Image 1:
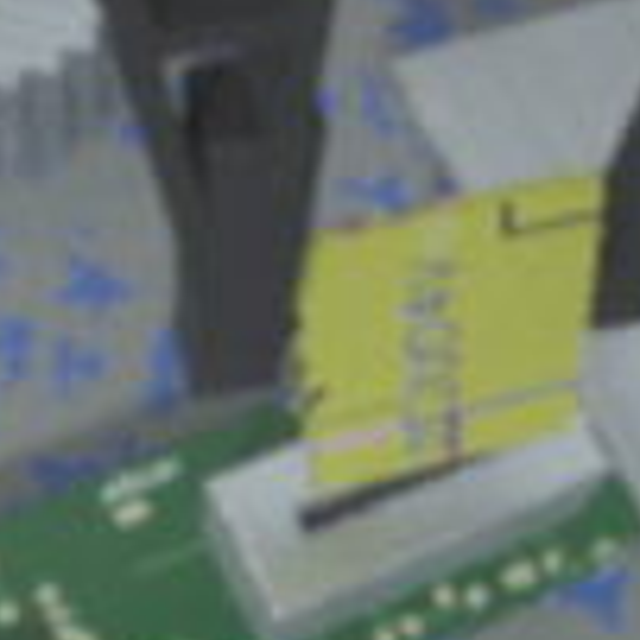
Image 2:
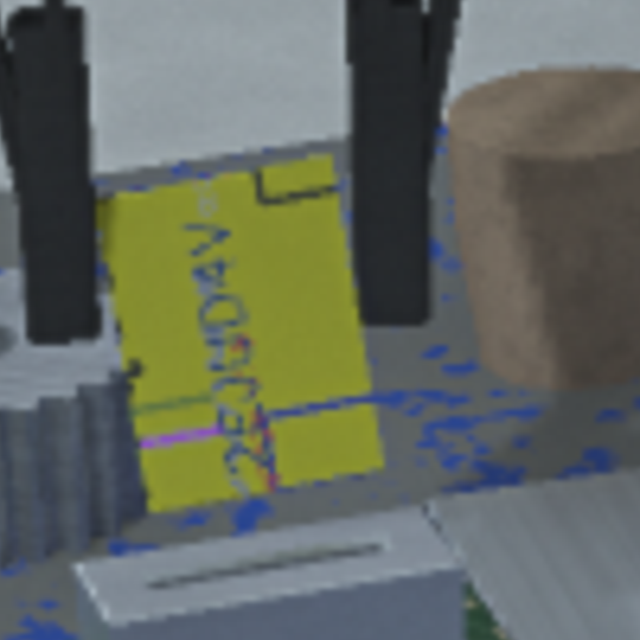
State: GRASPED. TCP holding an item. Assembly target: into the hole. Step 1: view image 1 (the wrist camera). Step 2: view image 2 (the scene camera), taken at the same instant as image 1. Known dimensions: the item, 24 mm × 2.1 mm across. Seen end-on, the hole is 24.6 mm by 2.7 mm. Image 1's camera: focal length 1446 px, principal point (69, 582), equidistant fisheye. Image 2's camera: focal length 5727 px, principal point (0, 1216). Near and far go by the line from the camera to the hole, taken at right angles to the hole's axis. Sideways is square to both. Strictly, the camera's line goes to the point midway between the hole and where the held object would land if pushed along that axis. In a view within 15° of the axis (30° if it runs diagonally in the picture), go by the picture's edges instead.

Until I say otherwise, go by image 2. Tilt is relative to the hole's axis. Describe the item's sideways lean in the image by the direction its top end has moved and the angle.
Left, 7°
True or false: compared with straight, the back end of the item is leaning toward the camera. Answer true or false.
false
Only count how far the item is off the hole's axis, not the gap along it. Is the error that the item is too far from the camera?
No
